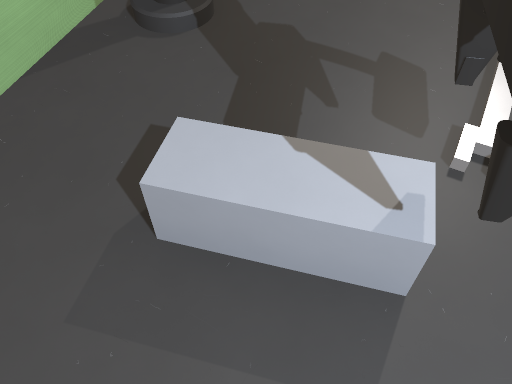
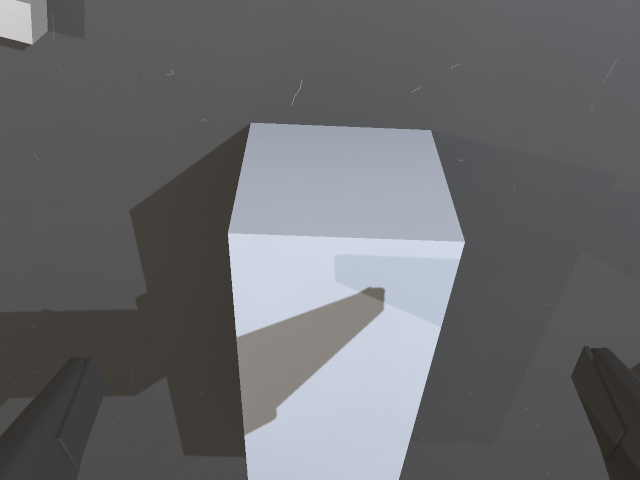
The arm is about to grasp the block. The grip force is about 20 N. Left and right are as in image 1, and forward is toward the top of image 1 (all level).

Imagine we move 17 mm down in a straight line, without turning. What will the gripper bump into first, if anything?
Nothing
